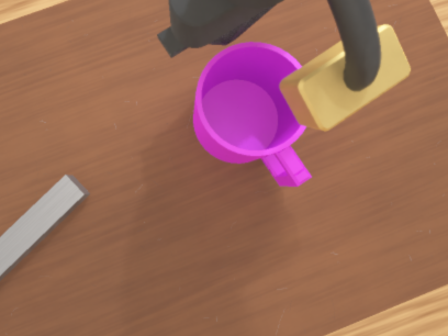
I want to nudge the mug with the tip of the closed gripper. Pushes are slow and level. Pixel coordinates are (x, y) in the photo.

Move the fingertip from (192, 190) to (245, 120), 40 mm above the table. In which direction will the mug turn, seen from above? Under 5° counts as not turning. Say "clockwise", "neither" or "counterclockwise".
neither
